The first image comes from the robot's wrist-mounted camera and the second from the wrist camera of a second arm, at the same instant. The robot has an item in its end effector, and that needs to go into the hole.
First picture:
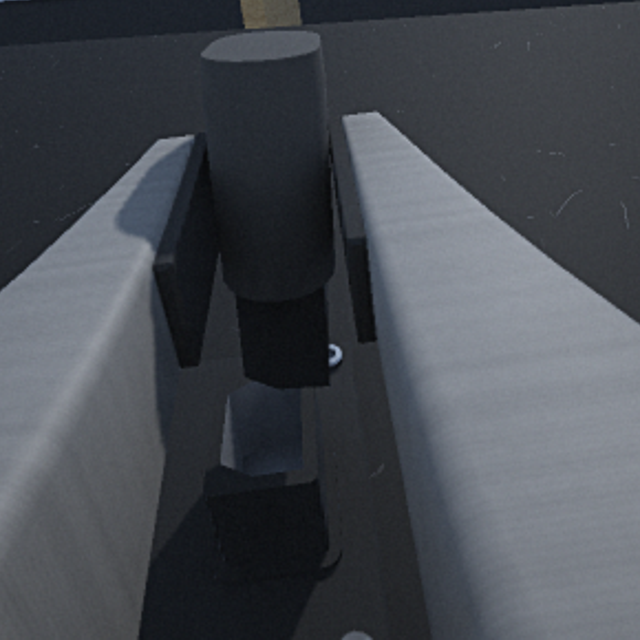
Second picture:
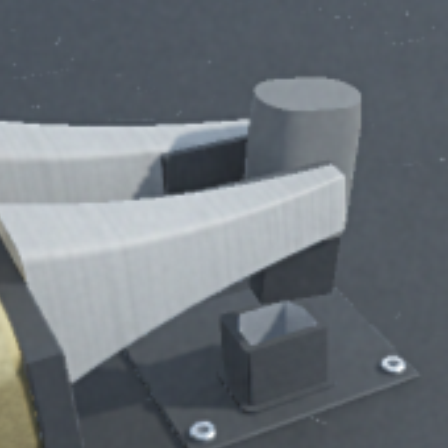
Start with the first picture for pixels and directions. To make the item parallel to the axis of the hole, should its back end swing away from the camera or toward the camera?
Toward
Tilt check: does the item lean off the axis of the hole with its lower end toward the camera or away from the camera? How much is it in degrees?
5.6° toward
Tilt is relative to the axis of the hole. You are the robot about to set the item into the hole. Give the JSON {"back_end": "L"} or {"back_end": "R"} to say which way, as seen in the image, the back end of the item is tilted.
{"back_end": "R"}
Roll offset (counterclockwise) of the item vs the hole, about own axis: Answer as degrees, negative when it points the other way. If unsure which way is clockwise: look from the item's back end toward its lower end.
-2.6
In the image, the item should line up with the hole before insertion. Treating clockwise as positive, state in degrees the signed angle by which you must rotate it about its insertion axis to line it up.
-2.6°
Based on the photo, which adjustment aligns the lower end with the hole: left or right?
Left
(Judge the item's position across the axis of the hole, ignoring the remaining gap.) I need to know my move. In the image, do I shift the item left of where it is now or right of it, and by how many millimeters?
Left of it, 7 mm
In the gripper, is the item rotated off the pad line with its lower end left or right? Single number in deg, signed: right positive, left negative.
-3.7
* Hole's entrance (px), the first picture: (262, 421)
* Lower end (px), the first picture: (289, 347)
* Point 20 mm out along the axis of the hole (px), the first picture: (243, 331)
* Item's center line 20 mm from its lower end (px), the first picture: (280, 236)
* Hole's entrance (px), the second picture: (273, 320)
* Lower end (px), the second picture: (286, 284)
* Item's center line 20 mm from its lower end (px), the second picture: (294, 213)
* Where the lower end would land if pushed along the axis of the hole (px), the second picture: (288, 333)
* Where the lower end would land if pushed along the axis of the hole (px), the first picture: (301, 412)
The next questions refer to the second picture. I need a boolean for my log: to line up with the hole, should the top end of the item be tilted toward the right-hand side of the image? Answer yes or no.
no
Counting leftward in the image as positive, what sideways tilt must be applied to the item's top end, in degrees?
7.3°
